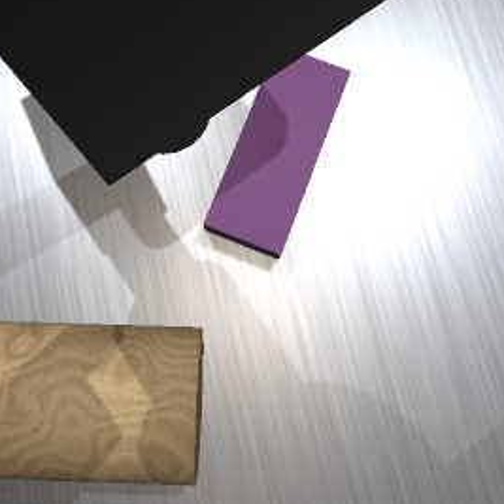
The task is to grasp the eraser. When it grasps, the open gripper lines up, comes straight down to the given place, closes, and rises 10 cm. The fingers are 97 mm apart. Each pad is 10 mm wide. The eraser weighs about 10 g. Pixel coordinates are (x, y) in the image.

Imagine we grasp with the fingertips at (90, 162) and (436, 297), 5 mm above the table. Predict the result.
It's held firmly, and lifts cleanly.
